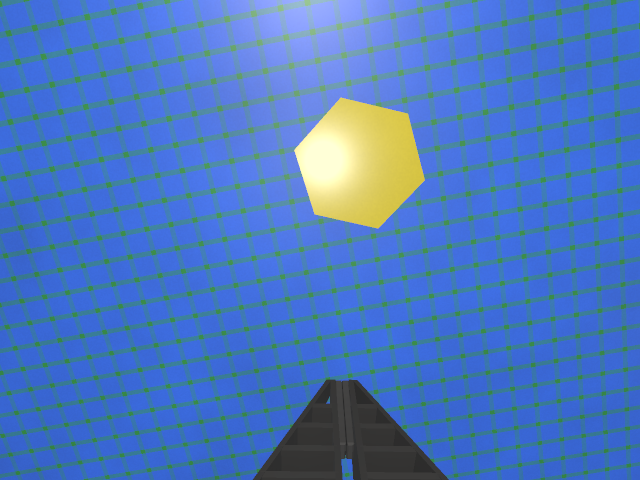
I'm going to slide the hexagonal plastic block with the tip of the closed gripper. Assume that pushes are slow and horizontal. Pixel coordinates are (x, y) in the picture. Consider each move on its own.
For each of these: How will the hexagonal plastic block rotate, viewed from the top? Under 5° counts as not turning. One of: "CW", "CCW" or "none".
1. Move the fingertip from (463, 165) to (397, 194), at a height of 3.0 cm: CW
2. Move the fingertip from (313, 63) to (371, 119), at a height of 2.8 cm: CW
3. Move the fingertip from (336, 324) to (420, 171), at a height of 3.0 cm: CCW
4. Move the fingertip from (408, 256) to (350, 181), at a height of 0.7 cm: CW
